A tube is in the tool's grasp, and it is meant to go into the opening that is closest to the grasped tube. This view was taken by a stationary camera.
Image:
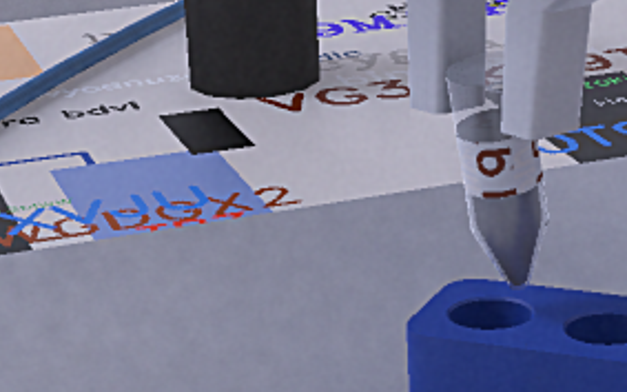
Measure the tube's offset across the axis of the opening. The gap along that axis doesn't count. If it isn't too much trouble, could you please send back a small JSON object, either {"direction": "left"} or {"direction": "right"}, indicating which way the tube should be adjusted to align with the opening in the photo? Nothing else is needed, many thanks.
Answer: {"direction": "left"}
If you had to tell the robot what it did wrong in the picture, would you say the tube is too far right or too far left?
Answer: I'd say it's too far right.
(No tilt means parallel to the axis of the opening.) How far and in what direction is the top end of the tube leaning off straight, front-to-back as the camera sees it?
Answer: 7° toward the camera
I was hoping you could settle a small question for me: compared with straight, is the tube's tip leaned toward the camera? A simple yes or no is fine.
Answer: No
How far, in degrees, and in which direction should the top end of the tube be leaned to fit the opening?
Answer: 7° to the right
